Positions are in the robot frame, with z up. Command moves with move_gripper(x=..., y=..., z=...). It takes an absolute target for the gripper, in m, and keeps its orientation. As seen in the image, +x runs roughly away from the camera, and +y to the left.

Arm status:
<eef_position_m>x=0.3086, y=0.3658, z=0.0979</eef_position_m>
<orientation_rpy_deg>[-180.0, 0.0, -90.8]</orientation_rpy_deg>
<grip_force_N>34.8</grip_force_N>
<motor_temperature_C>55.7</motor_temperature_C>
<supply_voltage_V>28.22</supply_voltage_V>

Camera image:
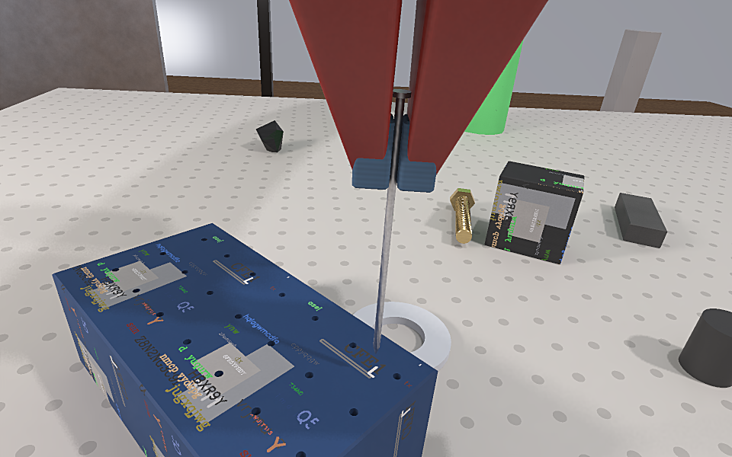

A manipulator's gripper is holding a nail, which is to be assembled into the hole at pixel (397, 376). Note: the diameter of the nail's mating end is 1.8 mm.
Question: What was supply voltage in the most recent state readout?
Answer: 28.22 V
